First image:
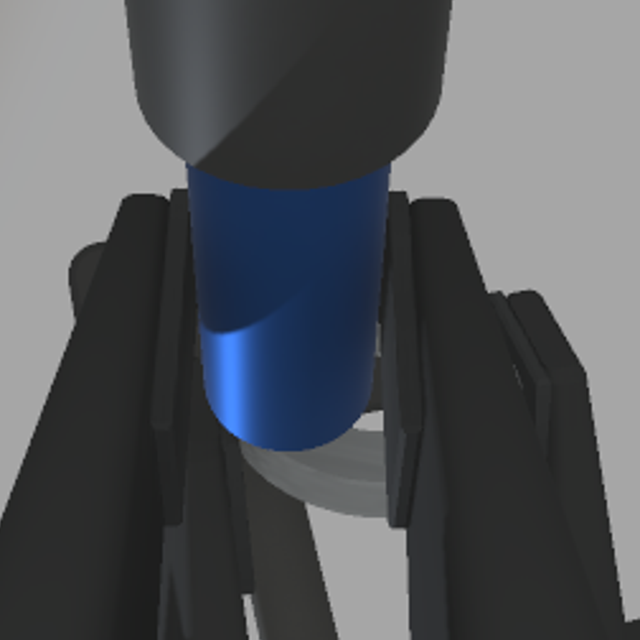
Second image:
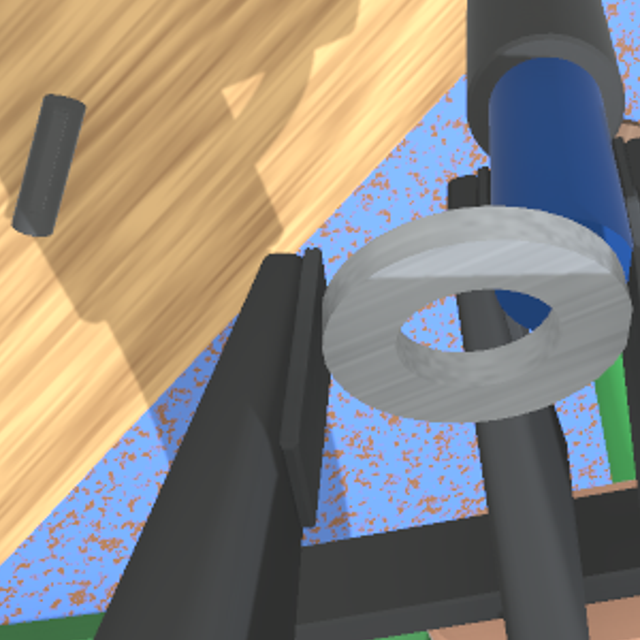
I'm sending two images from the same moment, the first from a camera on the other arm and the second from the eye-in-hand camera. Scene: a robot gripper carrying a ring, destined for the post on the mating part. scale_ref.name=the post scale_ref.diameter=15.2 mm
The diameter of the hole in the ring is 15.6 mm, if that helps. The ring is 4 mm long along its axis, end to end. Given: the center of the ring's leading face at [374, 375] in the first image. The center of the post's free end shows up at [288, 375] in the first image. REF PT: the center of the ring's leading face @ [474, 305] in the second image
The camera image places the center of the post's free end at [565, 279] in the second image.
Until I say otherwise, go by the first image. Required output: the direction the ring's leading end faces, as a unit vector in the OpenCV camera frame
[0.04, -0.87, -0.49]
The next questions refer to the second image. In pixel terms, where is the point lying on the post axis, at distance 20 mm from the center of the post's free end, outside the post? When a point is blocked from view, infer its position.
[581, 410]
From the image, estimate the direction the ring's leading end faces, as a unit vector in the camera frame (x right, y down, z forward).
[-0.10, -0.74, 0.67]
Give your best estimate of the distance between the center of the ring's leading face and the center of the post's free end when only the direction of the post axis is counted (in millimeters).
9.5
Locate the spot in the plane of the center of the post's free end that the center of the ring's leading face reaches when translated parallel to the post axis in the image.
[474, 249]
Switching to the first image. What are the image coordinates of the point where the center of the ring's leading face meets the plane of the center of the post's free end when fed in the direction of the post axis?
[378, 320]
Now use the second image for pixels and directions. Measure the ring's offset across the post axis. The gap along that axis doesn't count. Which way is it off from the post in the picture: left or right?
Left
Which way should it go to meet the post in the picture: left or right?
Right
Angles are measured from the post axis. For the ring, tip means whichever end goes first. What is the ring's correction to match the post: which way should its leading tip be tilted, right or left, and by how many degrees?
Right, 5.2 degrees
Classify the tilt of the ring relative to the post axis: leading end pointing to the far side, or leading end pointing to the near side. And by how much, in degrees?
16.5 degrees to the near side
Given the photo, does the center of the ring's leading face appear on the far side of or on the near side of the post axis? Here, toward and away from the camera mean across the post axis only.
Near side
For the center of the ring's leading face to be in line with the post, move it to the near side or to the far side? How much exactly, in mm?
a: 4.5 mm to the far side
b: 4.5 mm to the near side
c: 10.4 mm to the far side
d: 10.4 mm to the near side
a
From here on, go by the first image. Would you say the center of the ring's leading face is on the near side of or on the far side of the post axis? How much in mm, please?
6.4 mm to the far side
